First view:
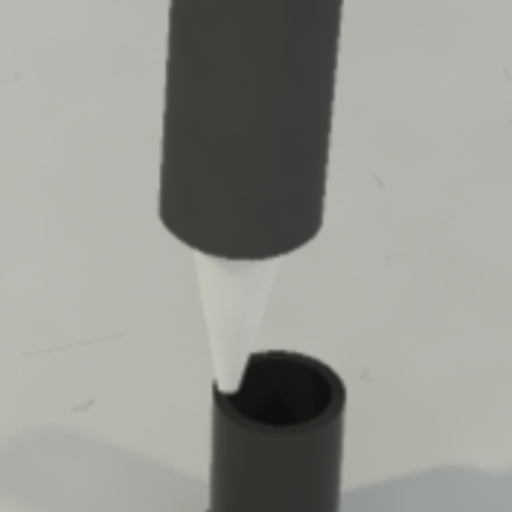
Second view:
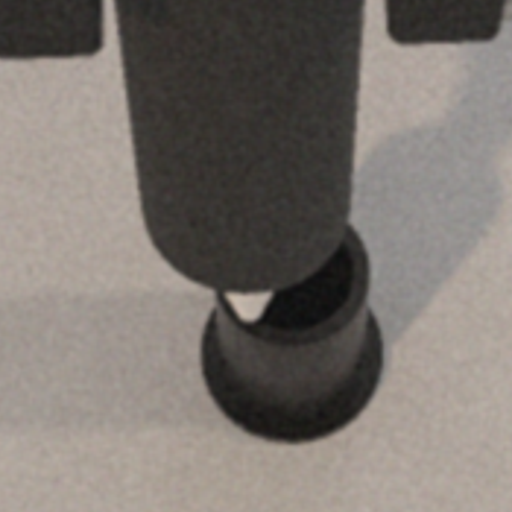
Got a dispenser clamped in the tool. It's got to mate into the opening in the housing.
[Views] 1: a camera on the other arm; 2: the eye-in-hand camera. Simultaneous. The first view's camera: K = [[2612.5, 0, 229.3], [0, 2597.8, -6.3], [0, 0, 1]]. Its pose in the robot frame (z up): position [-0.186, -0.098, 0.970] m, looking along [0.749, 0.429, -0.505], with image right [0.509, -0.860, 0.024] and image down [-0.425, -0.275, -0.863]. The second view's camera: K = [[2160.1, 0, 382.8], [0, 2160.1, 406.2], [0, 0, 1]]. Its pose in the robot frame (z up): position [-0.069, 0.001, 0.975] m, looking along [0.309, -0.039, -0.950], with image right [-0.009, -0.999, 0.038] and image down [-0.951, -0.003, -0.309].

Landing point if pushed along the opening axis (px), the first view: (227,403)
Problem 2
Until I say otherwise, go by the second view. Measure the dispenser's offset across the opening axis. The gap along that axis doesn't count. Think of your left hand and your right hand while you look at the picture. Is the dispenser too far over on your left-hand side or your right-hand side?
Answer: It's too far over on the left-hand side.
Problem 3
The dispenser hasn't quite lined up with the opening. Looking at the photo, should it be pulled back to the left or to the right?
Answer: It should be pulled back to the right.
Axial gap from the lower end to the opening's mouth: 2 mm
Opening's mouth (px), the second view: (291,271)
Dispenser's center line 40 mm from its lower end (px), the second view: (242,75)
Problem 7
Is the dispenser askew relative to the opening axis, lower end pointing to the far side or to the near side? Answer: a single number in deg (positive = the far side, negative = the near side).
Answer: -3
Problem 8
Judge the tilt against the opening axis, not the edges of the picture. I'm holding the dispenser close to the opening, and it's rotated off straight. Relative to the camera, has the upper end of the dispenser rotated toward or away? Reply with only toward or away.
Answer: away
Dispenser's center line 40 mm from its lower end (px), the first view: (253,46)
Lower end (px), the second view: (249,309)
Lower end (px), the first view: (227,386)
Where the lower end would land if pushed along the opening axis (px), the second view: (250,318)
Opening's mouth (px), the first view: (279,391)
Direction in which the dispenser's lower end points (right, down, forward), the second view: [-0.05, 0.36, 0.93]
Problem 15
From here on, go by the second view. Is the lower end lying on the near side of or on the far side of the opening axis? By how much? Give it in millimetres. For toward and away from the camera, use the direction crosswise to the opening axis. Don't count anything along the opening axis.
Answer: Near side, 4 mm
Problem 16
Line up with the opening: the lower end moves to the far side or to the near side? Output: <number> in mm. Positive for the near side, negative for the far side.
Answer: -4
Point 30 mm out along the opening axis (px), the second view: (290,124)
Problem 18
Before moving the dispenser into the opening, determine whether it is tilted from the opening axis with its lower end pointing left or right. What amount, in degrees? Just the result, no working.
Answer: Left, 1°
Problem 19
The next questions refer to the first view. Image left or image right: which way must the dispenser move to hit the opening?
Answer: Image right
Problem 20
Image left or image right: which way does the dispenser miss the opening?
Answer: Image left
